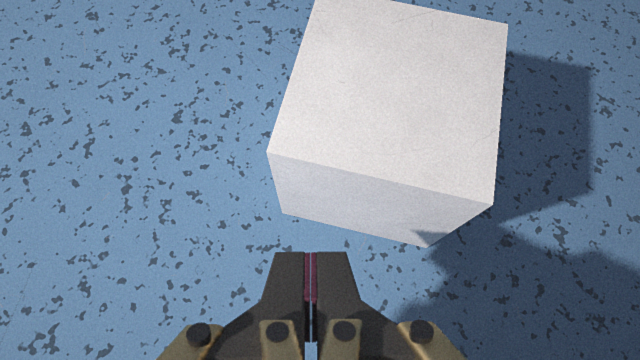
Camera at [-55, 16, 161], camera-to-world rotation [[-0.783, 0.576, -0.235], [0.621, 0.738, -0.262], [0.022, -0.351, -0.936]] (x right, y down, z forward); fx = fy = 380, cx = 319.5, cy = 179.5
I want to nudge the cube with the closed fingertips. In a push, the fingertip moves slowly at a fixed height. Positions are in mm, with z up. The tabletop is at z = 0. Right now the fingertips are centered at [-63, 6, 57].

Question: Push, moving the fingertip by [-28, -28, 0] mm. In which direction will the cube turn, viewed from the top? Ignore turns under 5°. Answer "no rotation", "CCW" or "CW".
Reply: CW

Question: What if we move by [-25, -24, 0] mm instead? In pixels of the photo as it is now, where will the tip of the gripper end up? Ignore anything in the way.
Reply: [327, 155]

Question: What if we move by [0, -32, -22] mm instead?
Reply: [253, 206]

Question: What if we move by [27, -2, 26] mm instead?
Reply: [188, 337]

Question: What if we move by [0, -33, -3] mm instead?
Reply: [243, 186]
